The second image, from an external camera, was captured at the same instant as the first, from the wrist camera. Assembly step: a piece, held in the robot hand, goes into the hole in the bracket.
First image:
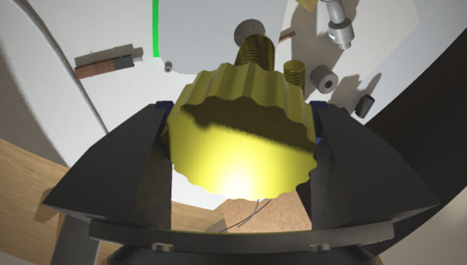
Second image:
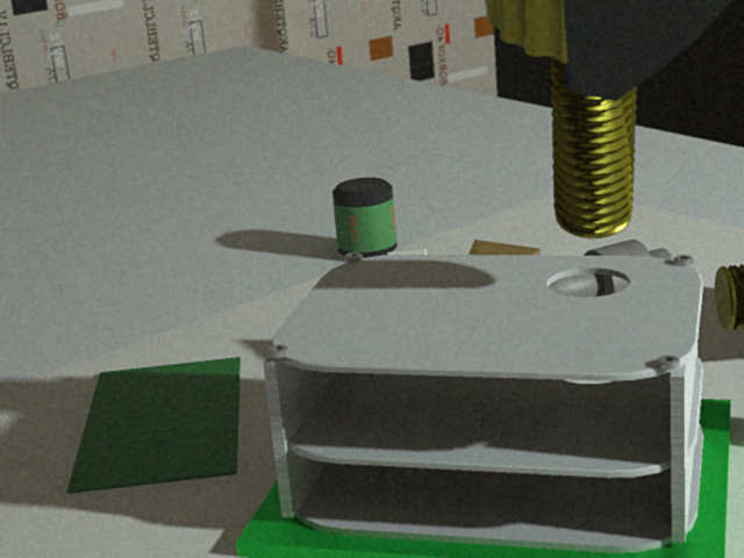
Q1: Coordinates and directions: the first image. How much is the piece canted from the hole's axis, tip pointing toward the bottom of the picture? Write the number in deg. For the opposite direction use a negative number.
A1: -1
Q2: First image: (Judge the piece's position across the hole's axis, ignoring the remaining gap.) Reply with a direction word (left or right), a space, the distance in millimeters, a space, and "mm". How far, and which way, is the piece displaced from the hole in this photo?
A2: left 1.5 mm
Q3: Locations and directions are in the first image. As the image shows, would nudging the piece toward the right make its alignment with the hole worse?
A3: No
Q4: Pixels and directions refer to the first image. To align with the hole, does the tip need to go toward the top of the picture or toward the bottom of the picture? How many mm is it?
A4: up, 1.7 mm
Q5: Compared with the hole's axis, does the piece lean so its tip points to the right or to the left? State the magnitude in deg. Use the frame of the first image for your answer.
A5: right, 23 degrees
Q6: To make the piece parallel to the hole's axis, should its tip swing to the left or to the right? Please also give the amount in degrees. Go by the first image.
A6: left, 23 degrees
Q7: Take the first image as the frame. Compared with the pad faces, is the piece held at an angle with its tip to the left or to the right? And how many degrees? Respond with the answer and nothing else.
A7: right, 8 degrees
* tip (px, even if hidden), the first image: (257, 49)
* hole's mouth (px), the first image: (250, 34)
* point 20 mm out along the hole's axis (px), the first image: (261, 47)
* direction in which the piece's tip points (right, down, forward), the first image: [0.13, -0.69, 0.71]
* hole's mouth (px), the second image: (588, 282)
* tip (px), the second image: (593, 214)
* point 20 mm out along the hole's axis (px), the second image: (586, 208)
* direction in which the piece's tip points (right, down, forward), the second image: [0.11, 0.72, 0.68]
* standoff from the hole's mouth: 18.6 mm
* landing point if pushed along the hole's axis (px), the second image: (595, 283)
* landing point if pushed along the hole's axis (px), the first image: (248, 37)
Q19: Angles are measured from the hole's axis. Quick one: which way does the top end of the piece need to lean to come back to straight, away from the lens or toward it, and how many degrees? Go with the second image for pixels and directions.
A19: Away from the lens, 23°
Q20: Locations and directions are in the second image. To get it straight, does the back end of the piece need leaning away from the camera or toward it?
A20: Away from the camera
